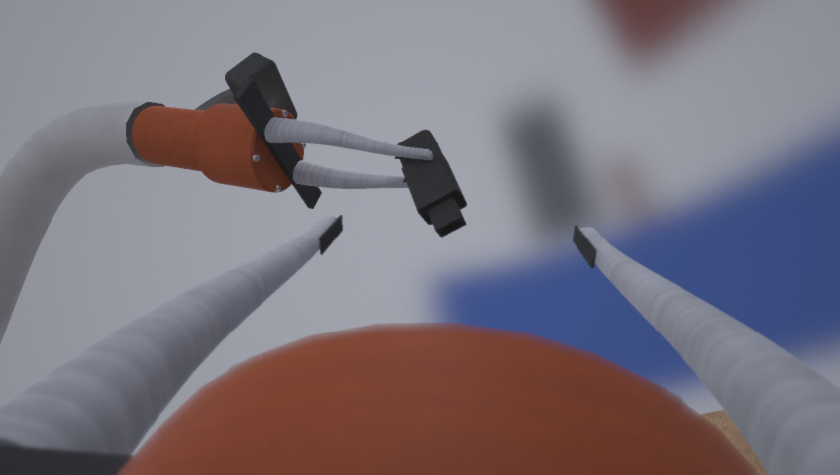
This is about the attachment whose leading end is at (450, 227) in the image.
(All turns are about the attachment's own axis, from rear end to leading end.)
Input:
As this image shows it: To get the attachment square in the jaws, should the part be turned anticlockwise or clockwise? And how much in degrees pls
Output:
Clockwise, 13°
